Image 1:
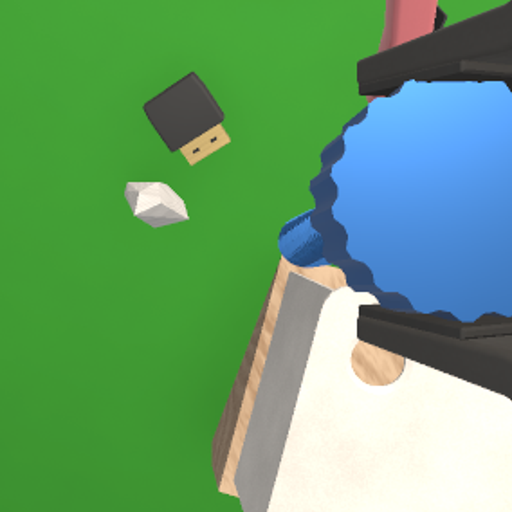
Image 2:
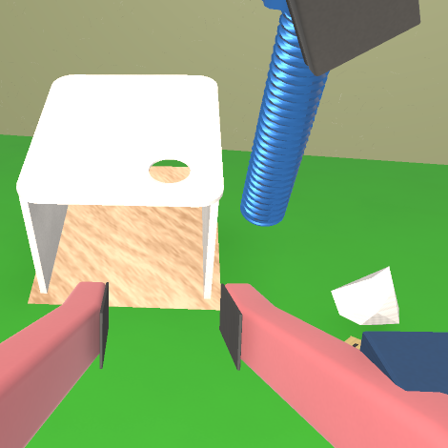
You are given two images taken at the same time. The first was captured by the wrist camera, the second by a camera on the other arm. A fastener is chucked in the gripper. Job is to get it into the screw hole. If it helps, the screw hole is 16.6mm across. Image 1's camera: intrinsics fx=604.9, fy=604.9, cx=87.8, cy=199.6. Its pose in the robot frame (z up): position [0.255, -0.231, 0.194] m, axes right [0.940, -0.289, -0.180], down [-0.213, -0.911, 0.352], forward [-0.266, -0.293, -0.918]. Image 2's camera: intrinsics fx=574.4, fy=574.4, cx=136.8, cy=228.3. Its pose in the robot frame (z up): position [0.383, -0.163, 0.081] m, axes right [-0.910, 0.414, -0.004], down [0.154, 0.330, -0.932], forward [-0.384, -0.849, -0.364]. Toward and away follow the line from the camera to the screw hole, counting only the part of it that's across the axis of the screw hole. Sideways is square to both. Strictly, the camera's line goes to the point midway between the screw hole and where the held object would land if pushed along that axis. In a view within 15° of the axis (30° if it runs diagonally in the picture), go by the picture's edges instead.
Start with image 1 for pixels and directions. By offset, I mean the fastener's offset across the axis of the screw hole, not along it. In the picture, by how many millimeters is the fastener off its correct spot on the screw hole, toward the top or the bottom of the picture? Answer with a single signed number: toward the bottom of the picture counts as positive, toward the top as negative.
-23 mm
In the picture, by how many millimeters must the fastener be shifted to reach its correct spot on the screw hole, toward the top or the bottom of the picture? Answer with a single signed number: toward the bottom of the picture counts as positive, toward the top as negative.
+23 mm
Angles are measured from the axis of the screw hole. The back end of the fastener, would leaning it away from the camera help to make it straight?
Yes
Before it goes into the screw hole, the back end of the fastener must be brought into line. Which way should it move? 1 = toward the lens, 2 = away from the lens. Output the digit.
2
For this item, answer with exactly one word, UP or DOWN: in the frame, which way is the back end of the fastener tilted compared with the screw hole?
UP
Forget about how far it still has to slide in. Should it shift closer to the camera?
No
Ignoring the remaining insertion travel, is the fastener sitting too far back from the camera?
No.
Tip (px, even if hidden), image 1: (303, 242)
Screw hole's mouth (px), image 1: (379, 361)
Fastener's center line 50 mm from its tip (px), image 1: (358, 225)
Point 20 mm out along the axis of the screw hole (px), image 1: (406, 379)
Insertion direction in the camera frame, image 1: [0.09, 0.01, 1.00]
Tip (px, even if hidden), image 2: (262, 210)
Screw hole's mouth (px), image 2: (169, 168)
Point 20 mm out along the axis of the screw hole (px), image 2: (169, 125)
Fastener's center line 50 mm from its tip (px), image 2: (292, 93)
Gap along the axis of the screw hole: 0.5 cm
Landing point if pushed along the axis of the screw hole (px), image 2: (260, 221)
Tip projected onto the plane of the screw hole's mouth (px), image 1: (299, 241)
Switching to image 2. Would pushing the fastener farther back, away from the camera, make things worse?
No
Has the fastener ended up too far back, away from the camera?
No
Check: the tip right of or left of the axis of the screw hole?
Right
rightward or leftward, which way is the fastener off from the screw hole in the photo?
rightward
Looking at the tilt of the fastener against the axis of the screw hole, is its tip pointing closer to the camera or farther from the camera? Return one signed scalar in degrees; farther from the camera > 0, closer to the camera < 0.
7
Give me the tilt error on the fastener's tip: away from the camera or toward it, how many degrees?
Away from the camera, 7°
